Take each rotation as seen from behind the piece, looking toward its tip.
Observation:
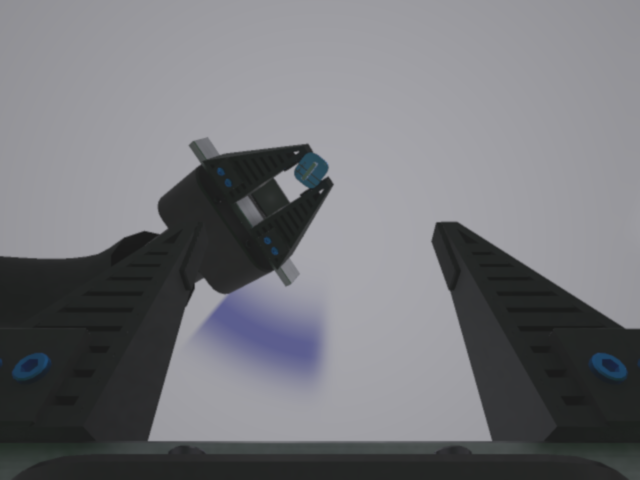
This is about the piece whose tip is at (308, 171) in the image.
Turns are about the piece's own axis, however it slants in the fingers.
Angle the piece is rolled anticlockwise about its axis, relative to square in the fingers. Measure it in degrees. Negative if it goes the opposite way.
-18.5

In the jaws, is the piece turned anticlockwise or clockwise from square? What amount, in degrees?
18.5° clockwise
